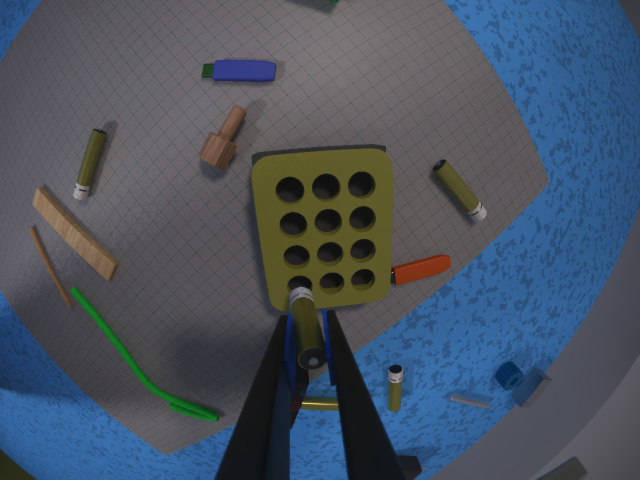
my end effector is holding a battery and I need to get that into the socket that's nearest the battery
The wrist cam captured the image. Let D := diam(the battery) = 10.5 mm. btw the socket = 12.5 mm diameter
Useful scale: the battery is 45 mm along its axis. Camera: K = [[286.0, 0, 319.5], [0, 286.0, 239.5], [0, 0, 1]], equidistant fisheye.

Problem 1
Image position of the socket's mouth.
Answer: (299, 286)
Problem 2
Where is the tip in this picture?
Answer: (300, 296)
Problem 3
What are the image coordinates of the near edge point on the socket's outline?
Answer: (299, 275)
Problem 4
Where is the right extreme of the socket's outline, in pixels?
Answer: (312, 286)
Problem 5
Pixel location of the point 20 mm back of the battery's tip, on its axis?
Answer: (305, 320)
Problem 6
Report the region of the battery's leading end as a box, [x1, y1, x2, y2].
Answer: [290, 287, 311, 306]
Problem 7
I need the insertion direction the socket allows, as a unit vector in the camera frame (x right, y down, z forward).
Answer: [-0.09, -0.36, 0.93]
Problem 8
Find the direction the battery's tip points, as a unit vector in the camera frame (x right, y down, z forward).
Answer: [-0.15, -0.30, 0.94]
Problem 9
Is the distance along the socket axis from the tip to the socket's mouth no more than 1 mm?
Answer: No
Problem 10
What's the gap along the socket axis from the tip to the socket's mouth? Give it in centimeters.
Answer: 0.85 cm
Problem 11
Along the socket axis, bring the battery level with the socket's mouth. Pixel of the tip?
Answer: (300, 287)
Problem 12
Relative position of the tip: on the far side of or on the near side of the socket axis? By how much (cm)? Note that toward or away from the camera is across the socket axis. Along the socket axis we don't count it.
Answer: 0.04 cm to the far side
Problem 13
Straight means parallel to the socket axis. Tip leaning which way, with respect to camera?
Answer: Away from the camera.
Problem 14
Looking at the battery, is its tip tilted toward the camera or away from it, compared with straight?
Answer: away
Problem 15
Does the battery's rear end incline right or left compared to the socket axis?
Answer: Right
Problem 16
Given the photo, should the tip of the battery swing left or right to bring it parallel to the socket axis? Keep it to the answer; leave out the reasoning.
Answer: Right
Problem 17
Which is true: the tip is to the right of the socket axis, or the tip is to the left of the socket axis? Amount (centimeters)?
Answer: 0.02 cm right
